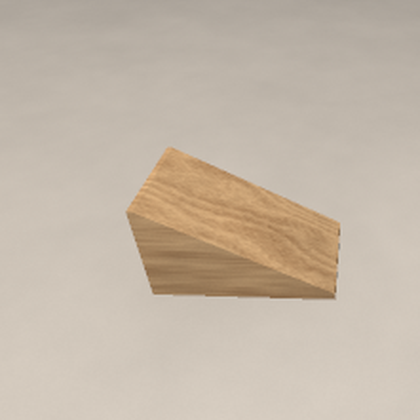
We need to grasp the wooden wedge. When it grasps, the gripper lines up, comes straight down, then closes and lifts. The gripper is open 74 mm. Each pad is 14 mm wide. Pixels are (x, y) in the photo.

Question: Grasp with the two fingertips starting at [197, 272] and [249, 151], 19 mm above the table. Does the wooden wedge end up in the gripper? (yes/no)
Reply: yes
